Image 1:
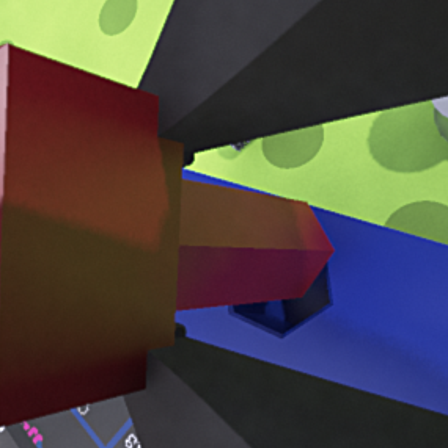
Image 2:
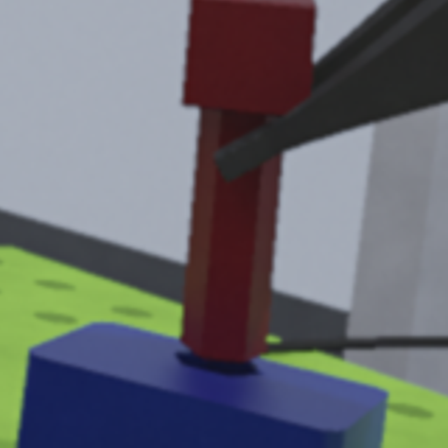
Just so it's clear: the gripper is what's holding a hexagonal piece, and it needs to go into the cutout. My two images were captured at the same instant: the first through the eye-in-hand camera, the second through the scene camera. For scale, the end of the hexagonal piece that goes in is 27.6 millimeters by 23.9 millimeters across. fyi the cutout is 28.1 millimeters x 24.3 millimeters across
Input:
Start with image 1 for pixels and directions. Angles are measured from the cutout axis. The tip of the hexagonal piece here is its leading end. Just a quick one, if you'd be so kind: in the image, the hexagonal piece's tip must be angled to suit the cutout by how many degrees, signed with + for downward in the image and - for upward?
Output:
+6°
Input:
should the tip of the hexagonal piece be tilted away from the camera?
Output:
yes
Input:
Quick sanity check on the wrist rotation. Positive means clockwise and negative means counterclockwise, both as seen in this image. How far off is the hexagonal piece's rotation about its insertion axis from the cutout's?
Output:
-18°
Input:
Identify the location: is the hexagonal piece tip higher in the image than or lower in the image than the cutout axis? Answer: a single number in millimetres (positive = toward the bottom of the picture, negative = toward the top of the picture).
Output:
-8.4
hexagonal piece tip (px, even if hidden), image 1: (278, 248)
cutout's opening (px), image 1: (274, 281)
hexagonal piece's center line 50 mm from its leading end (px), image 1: (174, 245)
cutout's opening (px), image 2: (218, 363)
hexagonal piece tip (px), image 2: (222, 350)
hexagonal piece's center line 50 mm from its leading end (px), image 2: (235, 195)
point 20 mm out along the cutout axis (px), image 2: (226, 300)
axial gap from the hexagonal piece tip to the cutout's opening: 2.4 mm
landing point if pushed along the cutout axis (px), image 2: (221, 358)
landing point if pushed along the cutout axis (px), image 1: (281, 249)
